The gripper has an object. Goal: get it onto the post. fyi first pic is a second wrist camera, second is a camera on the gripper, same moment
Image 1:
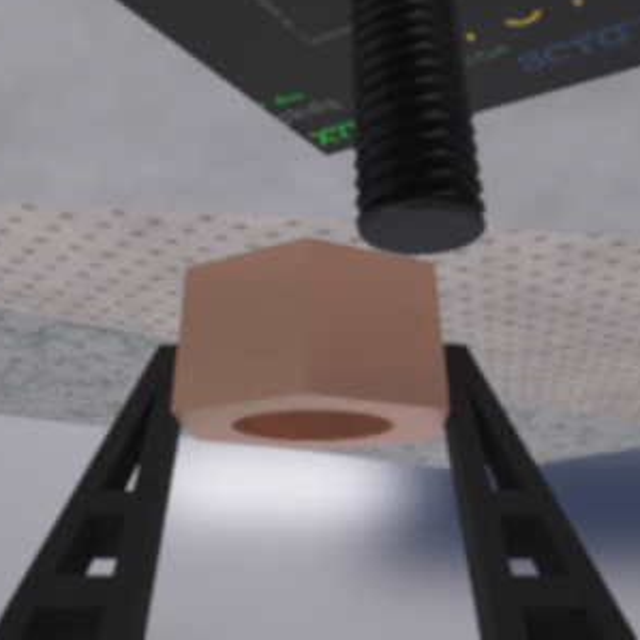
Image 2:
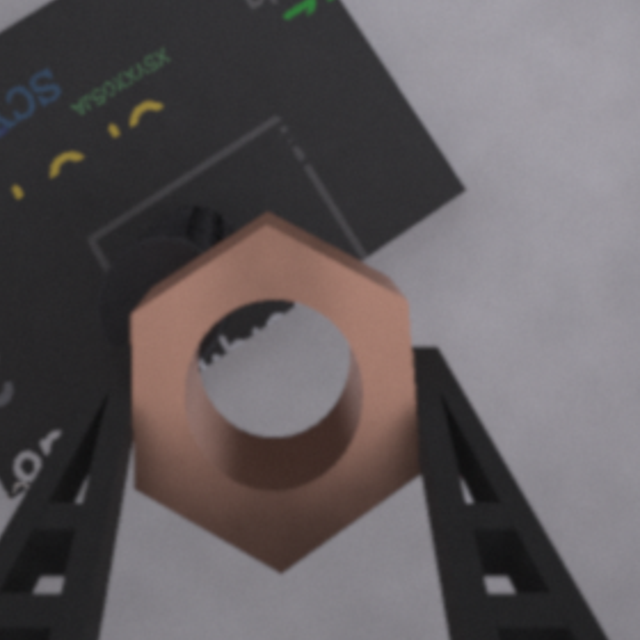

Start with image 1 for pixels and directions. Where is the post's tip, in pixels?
[421, 233]
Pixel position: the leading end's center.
[312, 287]
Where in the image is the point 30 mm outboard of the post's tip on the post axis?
[436, 420]
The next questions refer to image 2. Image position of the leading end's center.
[273, 354]
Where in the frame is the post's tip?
[162, 304]
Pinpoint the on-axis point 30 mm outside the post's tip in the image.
[135, 347]
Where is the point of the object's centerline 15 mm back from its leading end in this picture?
[273, 381]
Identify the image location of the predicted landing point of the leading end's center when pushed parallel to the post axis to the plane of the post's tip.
[273, 337]
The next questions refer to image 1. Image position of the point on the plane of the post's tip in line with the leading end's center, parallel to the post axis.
[313, 220]
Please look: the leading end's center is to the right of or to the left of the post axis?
left
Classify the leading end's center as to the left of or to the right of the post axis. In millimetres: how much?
19.0 mm left
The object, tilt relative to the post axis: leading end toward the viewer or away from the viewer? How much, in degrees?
0°
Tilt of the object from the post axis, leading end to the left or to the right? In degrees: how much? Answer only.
0°
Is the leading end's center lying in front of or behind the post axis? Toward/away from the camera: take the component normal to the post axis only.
in front
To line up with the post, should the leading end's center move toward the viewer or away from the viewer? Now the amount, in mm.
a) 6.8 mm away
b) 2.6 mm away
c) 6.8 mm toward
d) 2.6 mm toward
a
